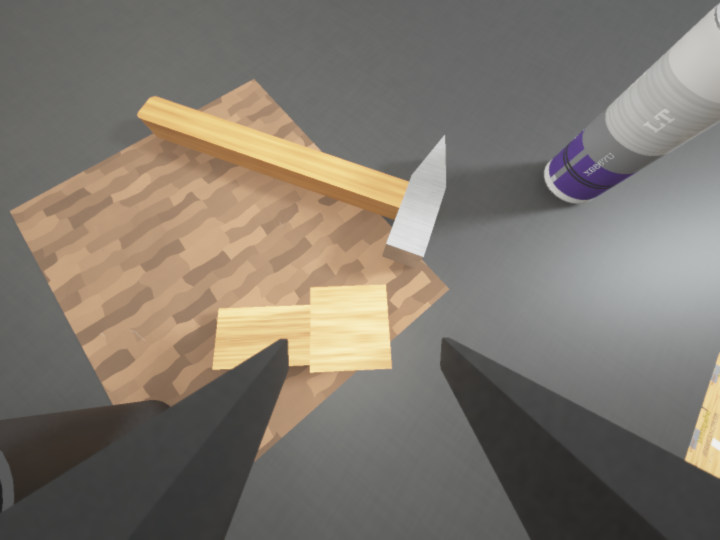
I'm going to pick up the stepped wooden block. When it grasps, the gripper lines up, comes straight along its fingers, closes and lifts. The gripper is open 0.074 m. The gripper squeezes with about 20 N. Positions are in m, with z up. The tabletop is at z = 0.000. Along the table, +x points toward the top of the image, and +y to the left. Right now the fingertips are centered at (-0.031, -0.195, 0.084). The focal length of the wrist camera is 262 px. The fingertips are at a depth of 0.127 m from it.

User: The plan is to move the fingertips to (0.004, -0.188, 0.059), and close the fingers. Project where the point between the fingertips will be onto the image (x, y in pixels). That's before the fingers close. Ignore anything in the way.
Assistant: (350, 292)

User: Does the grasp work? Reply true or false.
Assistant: true
